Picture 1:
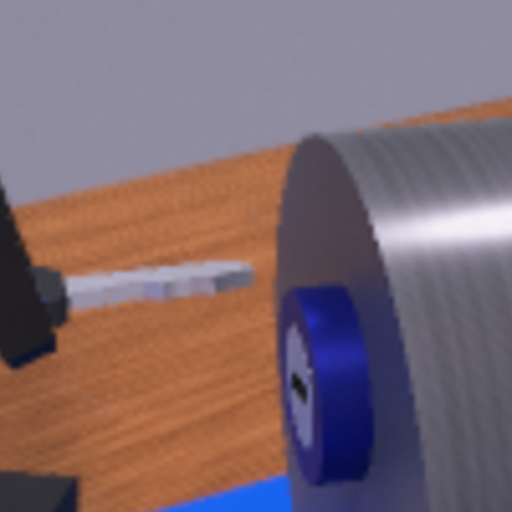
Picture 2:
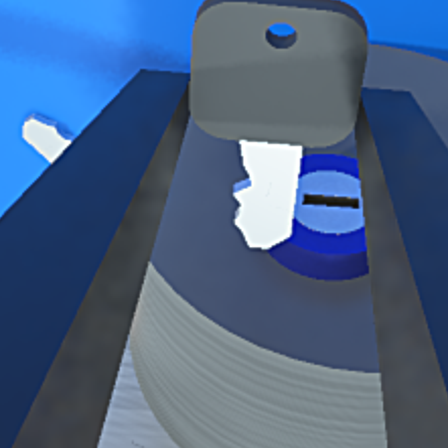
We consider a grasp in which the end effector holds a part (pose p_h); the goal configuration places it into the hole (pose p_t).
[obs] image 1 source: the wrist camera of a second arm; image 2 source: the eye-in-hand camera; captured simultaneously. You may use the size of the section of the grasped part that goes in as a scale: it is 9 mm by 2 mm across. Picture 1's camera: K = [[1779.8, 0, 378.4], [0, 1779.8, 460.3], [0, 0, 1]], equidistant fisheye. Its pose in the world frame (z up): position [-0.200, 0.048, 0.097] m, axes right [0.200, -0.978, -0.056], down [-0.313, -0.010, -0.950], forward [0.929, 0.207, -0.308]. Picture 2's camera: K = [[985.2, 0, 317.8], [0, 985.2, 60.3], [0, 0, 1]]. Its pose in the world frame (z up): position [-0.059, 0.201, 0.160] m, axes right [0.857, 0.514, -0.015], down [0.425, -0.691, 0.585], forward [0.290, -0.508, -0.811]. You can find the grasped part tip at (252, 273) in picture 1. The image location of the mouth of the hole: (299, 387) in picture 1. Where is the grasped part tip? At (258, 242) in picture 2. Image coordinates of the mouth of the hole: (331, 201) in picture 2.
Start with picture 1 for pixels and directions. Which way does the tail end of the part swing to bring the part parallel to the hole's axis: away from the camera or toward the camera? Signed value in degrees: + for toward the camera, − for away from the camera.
1.1
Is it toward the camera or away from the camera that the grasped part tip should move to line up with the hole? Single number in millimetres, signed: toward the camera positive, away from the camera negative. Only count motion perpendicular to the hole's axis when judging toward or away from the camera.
-15
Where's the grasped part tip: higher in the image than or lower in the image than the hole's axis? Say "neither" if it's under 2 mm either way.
higher
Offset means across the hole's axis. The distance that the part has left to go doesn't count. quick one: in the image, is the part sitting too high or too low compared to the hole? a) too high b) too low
a
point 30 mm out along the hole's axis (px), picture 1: (53, 418)
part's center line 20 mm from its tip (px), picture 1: (74, 293)
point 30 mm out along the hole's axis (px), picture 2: (350, 57)
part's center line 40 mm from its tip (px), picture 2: (282, 21)
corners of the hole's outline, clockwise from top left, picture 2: (302, 193), (359, 198), (359, 209), (302, 204)
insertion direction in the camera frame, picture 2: [-0.09, 0.81, 0.58]
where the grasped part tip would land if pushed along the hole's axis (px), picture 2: (256, 272)
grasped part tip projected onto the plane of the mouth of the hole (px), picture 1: (310, 267)
